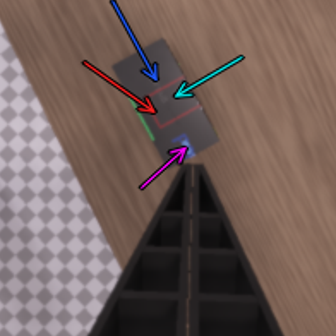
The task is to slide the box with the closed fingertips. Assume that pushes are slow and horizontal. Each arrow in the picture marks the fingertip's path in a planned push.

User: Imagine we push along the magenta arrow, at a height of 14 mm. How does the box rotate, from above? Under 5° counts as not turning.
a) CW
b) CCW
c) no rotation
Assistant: b
